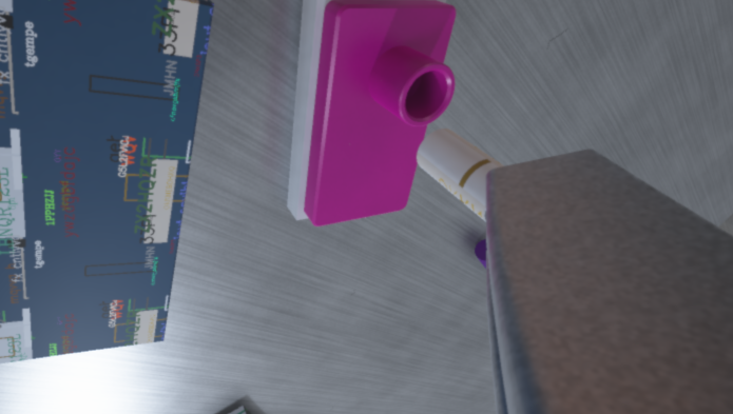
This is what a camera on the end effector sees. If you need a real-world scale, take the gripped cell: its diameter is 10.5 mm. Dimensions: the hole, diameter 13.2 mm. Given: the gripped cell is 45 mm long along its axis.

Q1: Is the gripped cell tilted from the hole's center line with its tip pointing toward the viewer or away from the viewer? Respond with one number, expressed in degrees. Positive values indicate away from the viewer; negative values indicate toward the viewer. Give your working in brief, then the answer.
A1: Tip at [435, 148]
10 mm back along its center line: [463, 170]
If it were straight, that would be at [464, 169]
The difference has a component of 0.6 px toward the viewer
At about 2.94 px/mm, that's 0.6 / 2.94 = 0.2 mm
Its back end leans asin(0.2 / 10) = 1° that way, so its tip points away from the viewer
Final answer: 1
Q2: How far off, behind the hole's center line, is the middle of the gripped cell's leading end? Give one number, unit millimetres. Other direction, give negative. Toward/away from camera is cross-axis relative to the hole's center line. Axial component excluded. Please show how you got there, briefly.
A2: Tip at [435, 148], hole at [428, 96]
Gap along the axis ≈ 18.9 mm
Pushed straight in, it lands at [390, 116]
Its miss has a component of 19.6 px toward the viewer
Scale that way ≈ 2.79 px/mm
Offset = 19.6 / 2.79 = 7.0 mm
Final answer: -7.0
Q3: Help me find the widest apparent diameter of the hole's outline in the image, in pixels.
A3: 53 px
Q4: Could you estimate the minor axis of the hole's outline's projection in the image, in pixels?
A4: 36 px
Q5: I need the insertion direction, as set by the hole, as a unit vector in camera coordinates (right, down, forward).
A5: [-0.39, -0.54, 0.74]
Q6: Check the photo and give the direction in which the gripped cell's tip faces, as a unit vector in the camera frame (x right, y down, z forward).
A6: [-0.37, -0.55, 0.75]
